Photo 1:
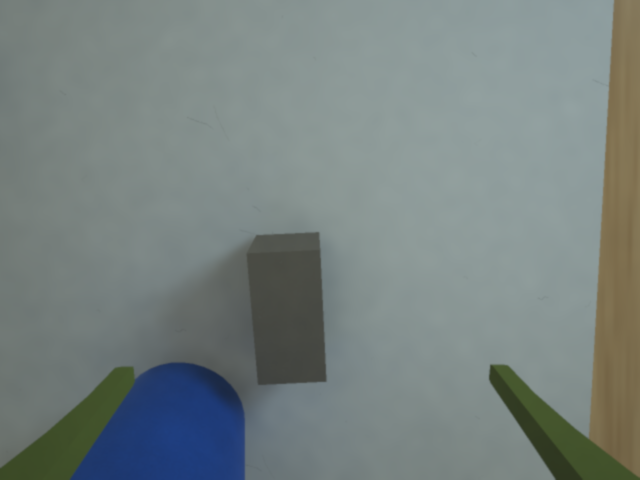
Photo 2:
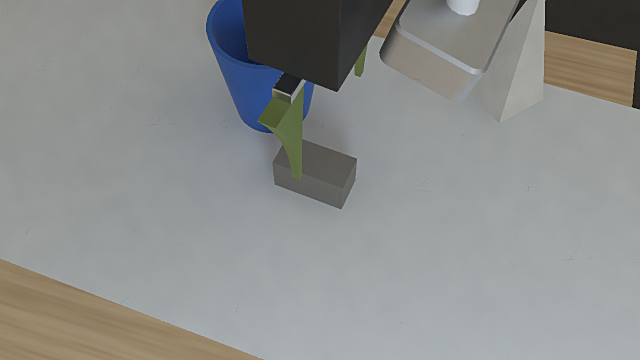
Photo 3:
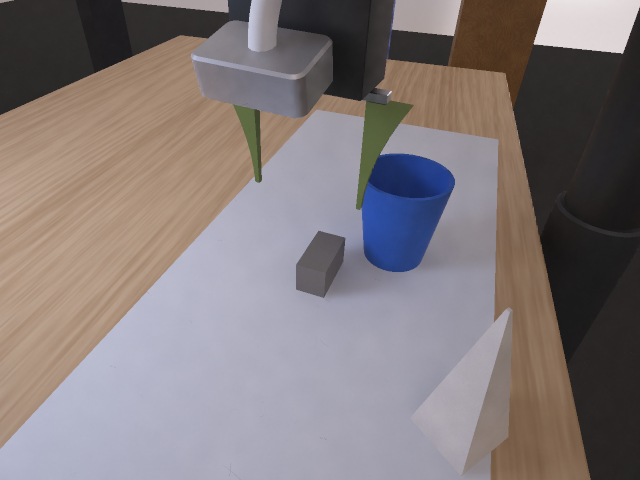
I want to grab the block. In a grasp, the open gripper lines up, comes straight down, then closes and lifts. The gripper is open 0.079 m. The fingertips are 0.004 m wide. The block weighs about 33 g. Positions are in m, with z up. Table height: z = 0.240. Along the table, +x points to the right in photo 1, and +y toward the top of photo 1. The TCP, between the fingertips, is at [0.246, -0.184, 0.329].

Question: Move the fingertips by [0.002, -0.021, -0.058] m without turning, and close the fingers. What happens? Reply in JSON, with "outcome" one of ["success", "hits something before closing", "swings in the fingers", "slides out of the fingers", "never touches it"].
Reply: {"outcome": "never touches it"}

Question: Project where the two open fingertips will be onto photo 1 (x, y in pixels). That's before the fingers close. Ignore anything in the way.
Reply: [208, 342] and [430, 340]

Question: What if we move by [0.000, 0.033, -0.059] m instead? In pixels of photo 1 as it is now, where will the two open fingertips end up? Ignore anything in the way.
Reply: [192, 189] and [431, 189]

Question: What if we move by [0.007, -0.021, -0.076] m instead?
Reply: [230, 320] and [430, 319]
